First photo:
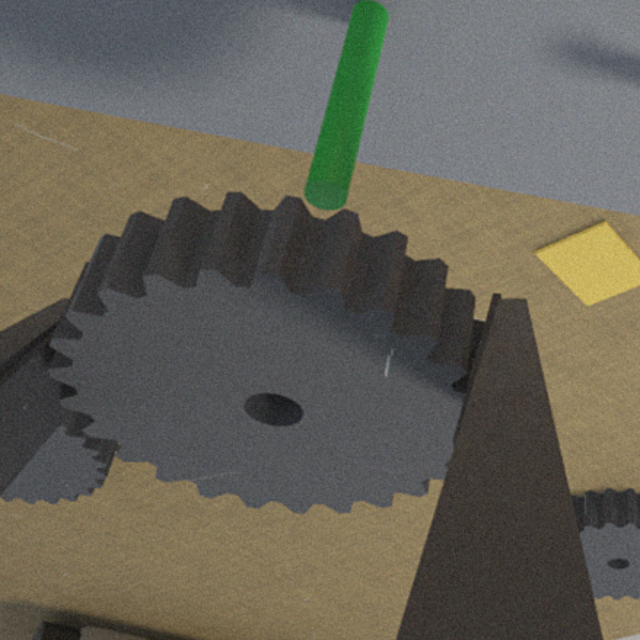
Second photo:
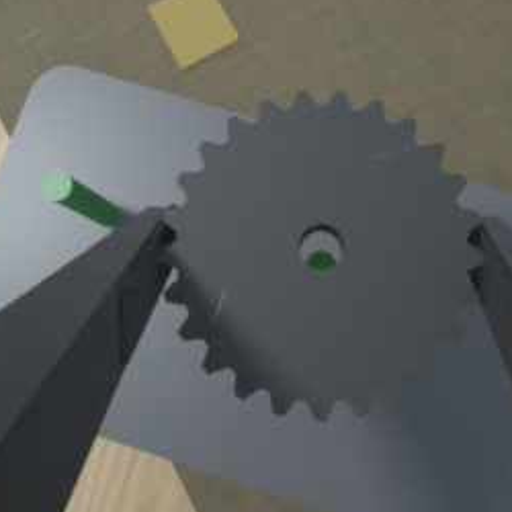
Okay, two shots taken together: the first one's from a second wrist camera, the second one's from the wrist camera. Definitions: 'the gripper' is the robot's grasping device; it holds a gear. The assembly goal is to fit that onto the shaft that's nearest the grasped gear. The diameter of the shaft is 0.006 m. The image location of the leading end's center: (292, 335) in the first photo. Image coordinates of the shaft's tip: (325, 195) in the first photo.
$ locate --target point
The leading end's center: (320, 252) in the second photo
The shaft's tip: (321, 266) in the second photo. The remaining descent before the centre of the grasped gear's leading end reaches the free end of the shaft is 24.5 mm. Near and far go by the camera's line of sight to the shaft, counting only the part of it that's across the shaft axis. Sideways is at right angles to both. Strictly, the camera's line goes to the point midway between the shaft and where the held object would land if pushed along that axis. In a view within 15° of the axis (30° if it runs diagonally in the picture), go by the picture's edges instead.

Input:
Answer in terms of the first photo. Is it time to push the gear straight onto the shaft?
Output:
Yes. It's lined up and straight, so guide it straight on.
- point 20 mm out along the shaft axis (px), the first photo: (297, 305)
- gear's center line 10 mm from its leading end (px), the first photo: (276, 401)
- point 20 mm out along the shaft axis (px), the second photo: (321, 257)
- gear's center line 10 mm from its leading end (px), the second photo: (321, 247)
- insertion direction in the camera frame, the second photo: [0.01, 0.29, 0.96]
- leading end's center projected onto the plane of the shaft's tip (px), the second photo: (320, 264)
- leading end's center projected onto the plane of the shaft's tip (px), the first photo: (327, 197)
